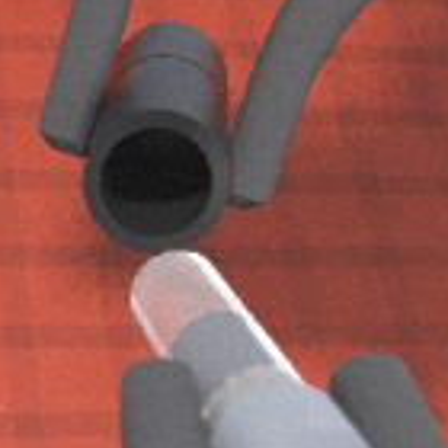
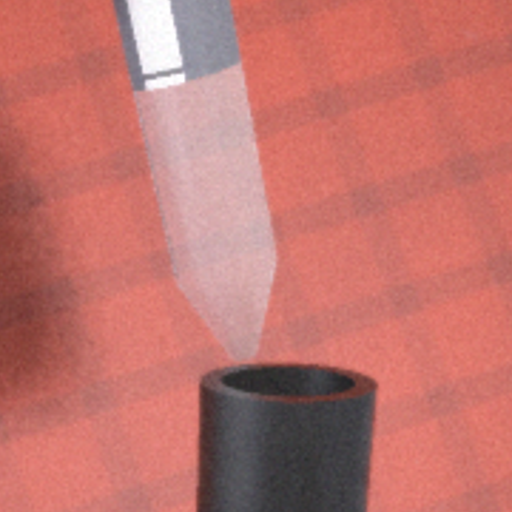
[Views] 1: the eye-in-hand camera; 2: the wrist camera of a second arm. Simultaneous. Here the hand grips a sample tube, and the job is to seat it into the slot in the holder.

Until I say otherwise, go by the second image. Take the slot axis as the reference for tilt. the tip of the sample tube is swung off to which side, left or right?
right

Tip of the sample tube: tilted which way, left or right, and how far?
13° to the right

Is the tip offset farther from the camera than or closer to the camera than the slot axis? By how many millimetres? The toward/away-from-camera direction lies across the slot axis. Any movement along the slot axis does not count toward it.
9.1 mm farther

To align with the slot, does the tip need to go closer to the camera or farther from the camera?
Closer

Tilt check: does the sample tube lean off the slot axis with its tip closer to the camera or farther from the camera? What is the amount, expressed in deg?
7° farther

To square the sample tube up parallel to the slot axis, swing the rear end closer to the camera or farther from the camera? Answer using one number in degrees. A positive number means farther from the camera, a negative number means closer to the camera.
+7
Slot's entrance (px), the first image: (156, 183)
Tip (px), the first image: (157, 267)
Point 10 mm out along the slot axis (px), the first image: (152, 210)
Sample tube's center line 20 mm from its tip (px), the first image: (198, 328)
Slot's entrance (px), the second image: (287, 381)
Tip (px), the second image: (243, 356)
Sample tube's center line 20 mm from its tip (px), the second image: (204, 164)
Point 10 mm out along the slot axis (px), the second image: (293, 277)
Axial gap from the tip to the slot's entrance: 0.5 mm
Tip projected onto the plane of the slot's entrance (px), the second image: (243, 361)
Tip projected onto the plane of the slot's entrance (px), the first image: (157, 265)
